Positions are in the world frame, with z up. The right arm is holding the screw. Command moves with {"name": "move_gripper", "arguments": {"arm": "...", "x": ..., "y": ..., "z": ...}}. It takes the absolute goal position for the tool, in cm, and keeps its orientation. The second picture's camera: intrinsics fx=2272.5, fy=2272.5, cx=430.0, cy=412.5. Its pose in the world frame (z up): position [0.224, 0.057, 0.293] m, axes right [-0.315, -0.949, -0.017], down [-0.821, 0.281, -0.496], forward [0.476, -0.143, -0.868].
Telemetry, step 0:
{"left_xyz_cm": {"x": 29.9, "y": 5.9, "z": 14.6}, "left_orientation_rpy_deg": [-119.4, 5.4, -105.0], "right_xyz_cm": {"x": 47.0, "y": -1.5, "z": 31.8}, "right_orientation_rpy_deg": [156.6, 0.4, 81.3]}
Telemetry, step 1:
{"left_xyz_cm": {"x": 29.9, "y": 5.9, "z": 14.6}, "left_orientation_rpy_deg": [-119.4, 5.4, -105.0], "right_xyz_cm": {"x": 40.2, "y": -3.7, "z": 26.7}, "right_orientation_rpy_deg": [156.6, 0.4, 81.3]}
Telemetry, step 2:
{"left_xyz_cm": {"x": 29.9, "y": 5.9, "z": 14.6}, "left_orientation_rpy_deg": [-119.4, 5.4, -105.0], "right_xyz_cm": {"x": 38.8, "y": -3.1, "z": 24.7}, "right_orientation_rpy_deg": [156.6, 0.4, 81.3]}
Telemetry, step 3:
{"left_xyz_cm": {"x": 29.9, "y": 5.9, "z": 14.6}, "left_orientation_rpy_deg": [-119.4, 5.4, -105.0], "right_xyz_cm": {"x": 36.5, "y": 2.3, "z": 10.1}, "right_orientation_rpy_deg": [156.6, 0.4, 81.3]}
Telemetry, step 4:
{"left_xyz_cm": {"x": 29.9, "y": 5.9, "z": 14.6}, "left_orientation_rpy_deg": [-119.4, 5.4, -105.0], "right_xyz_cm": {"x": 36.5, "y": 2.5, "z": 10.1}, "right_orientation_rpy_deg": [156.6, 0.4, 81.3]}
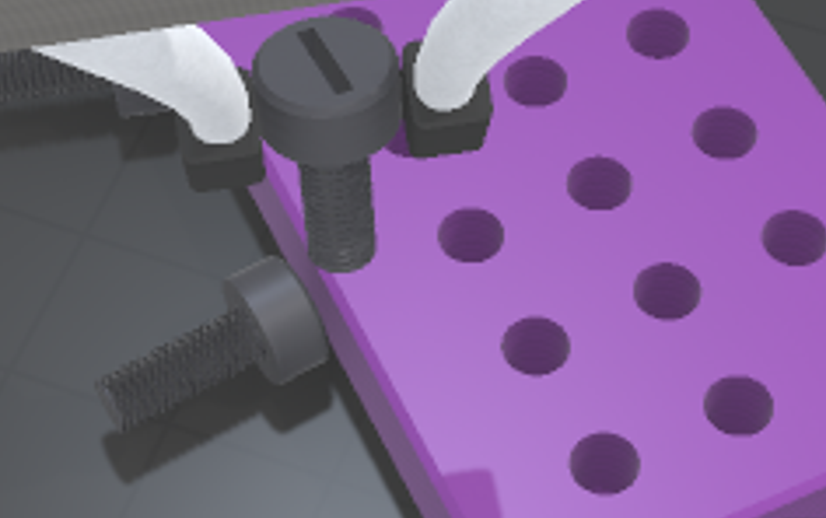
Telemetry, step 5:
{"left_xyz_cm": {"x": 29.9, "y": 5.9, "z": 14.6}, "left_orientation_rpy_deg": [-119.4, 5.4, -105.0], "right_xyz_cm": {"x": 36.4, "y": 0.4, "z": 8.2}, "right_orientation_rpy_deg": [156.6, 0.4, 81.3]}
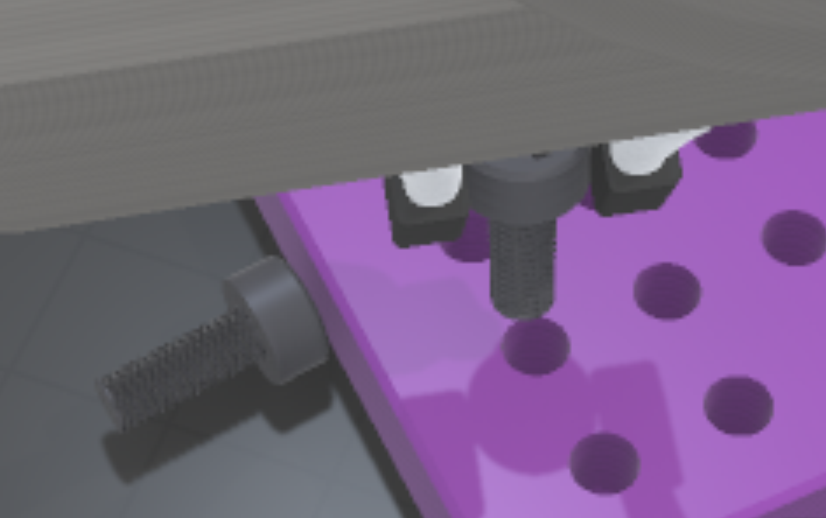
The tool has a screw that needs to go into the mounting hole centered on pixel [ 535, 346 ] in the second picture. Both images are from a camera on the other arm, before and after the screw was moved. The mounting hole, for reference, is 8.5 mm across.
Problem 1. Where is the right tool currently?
{"x": 36.4, "y": 0.4, "z": 8.2}
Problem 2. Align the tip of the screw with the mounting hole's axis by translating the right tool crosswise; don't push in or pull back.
{"name": "move_gripper", "arguments": {"arm": "right", "x": 36.2, "y": 0.3, "z": 8.2}}
